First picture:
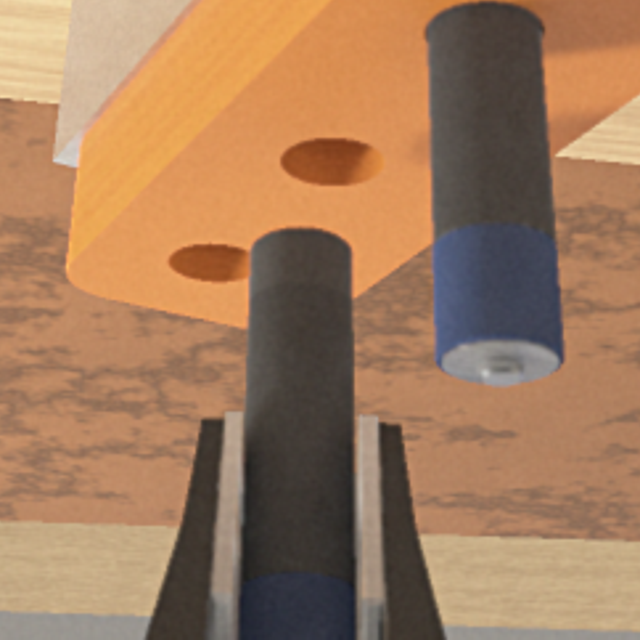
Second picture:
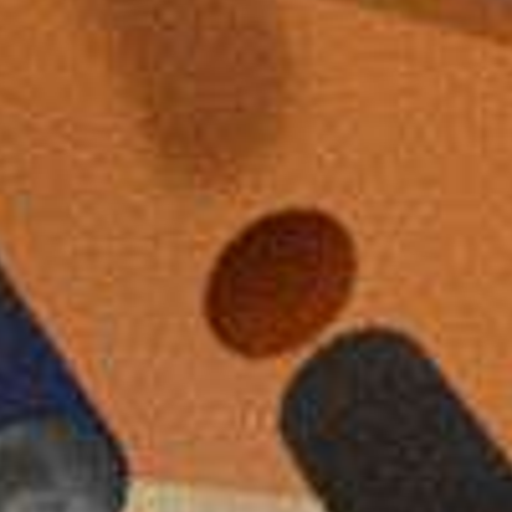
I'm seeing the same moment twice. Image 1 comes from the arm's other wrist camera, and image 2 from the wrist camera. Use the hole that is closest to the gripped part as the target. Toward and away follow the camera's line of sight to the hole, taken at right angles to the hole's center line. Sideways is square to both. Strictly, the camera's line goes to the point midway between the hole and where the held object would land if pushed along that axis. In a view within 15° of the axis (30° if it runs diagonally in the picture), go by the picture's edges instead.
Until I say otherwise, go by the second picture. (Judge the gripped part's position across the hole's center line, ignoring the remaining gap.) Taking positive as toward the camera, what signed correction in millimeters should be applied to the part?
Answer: +2.8 mm
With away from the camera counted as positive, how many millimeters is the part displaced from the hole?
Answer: 2.8 mm
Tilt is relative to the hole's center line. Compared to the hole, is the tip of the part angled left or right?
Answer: Right.
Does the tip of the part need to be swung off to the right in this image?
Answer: No.
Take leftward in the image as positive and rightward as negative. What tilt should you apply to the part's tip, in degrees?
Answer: 4°
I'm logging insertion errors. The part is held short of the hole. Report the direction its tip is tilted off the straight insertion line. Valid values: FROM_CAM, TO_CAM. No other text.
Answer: FROM_CAM
